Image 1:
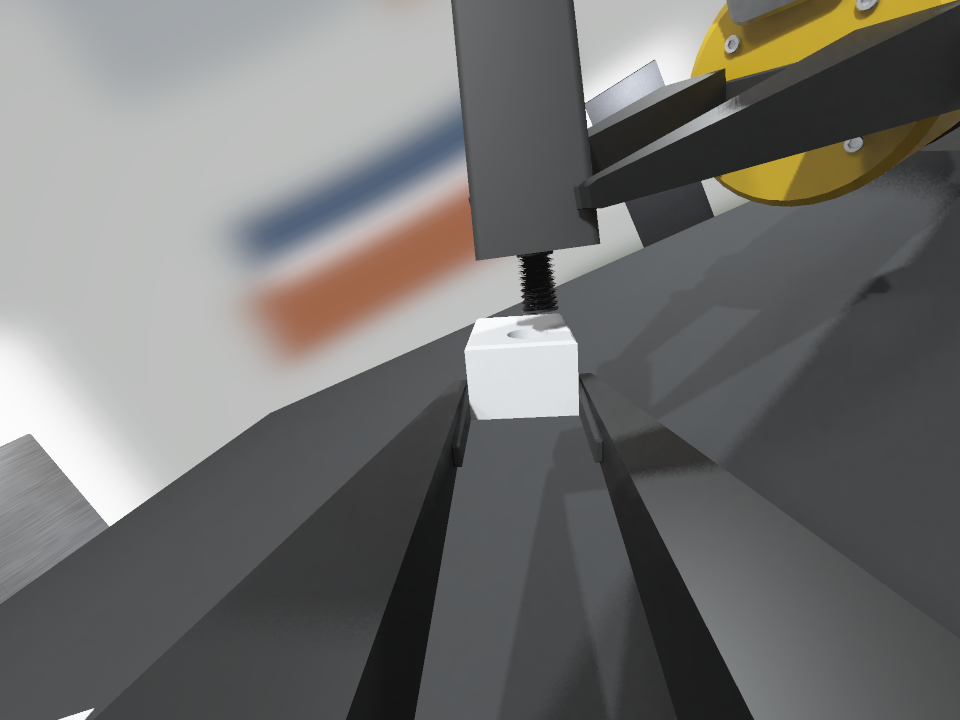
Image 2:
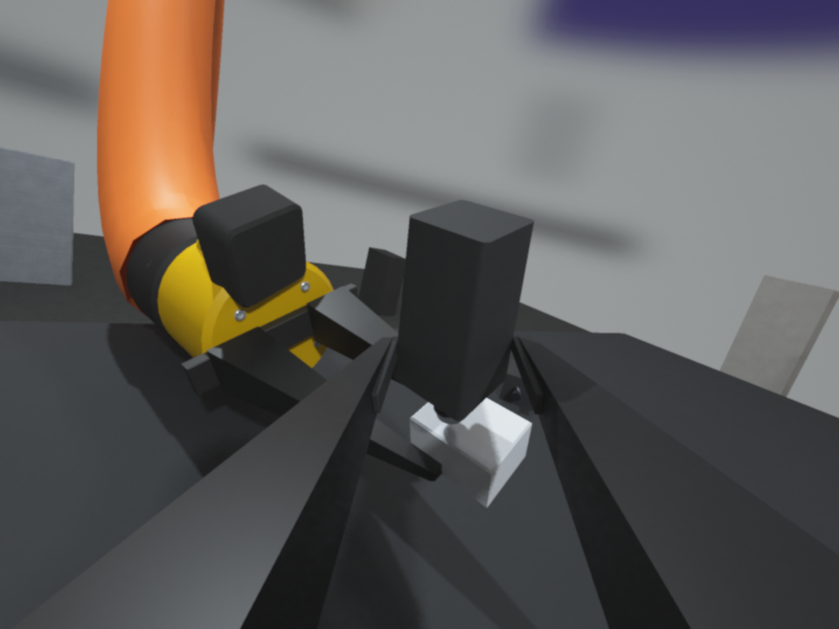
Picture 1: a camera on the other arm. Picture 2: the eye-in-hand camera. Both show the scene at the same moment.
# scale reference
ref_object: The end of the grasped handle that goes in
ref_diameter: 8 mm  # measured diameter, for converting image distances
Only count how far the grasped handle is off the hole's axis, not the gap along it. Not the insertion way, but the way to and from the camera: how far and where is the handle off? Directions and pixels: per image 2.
2.7 mm too close to the camera

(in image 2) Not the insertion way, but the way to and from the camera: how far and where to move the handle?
2.7 mm farther from the camera

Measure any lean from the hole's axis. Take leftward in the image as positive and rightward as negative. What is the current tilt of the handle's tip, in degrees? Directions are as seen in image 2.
4°

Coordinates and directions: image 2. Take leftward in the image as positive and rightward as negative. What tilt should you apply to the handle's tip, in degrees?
-4°

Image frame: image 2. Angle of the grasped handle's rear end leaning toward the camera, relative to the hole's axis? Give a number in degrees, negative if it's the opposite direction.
-1
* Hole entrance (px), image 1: [527, 333]
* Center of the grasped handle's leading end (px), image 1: [540, 310]
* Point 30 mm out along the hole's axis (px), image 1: [519, 187]
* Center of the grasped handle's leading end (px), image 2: [446, 408]
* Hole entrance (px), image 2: [450, 412]
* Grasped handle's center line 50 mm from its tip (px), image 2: [467, 252]
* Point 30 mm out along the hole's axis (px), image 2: [454, 334]
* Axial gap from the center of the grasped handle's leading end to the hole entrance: 4.7 mm
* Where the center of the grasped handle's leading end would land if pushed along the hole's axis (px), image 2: [445, 419]
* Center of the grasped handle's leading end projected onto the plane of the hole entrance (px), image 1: [541, 332]
